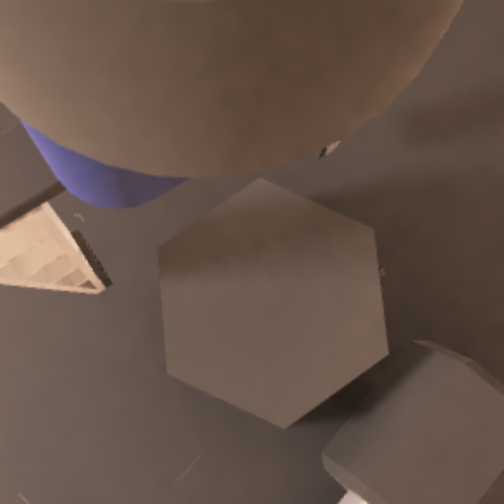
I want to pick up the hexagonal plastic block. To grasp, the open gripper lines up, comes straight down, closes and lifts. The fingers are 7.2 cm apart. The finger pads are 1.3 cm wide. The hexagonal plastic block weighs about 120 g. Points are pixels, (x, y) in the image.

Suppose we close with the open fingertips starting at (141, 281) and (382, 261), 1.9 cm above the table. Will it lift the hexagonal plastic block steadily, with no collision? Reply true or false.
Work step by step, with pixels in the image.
Way in: clear.
The fingers overlap it by 2.2 cm from their tips.
Width at the pads: 5.9 cm
Once gripped, the pads press on it head-on.
Weight: about 120 g
Center of mass: (267, 309), 1.2 cm horizontally from the middle of where it's gripped
The pads can hold that.
Answer: true
